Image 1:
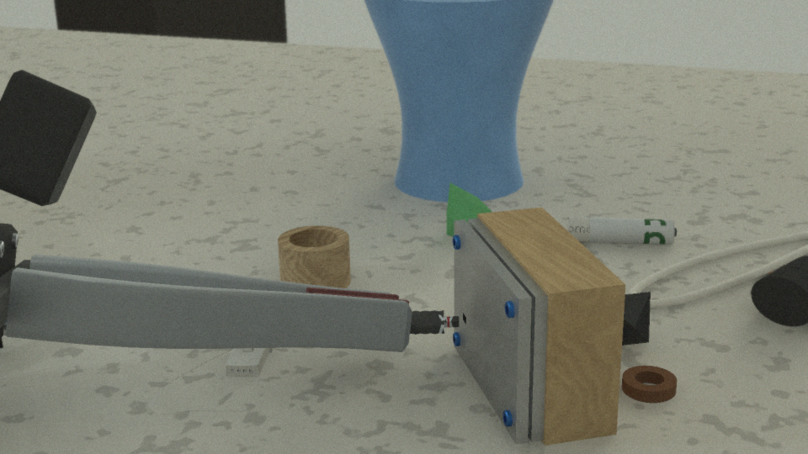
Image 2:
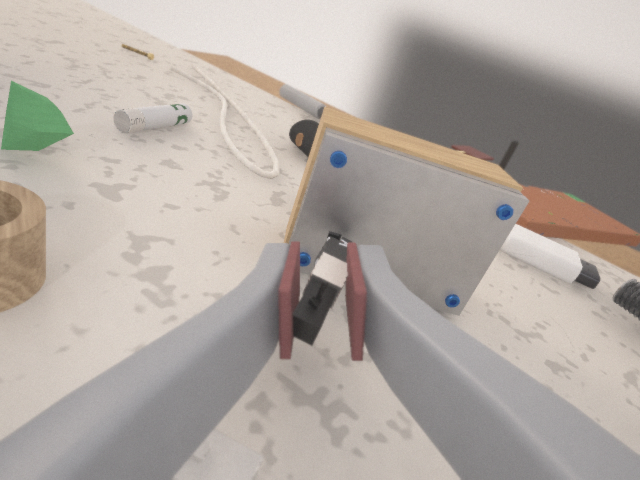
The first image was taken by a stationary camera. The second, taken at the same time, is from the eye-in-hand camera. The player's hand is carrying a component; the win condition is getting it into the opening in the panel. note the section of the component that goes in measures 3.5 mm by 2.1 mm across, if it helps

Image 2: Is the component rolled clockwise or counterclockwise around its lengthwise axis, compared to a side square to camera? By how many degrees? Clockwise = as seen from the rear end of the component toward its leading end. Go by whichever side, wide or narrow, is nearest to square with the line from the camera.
Counterclockwise, 1°
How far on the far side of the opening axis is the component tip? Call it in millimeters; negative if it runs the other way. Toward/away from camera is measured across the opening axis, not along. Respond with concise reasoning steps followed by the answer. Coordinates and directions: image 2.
Image 2: leading end at (346, 241), opening at (334, 236)
Image 1: leading end at (459, 321), opening at (464, 318)
Let g be the gap along the axis, d the offset away from image 2's camera, and s the offset to the right in image 2
s ≈ 3.7 mm
In image 2 it looks 1.7 mm out along the axis: 0.48 g + 0.88 d - 0.03 s = 1.7
In image 1 it looks 1.9 mm out along the axis: 0.97 g + 0.02 d - 0.26 s = 1.9
Solving: g = 2.9 mm, d = 0.5 mm
So: 0.5
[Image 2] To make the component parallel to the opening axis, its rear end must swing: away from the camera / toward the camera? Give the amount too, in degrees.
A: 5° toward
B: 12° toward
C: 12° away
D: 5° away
D
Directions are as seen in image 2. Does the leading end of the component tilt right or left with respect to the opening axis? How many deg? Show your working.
Leading end at (346, 241)
30 mm back along its center line: (321, 292)
If it were straight, that would be at (351, 301)
The difference has a component of 29.3 px left
At about 4.08 px/mm, that's 29.3 / 4.08 = 7.2 mm
Its rear end leans asin(7.2 / 30) = 14° that way, so its leading end points right
So: Right, 14°
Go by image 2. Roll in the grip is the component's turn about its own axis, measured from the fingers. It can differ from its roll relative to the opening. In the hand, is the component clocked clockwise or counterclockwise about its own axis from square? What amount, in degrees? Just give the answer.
Clockwise, 20°
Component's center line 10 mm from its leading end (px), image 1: (428, 322)
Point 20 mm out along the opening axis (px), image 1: (405, 325)
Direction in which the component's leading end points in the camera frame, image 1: [1.00, -0.02, -0.03]
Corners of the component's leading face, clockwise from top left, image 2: (342, 236), (352, 241), (350, 246), (340, 242)
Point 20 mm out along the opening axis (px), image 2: (335, 271)
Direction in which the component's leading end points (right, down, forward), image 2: [0.25, -0.40, 0.88]
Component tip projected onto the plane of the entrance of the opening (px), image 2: (346, 237)
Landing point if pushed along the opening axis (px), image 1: (467, 320)
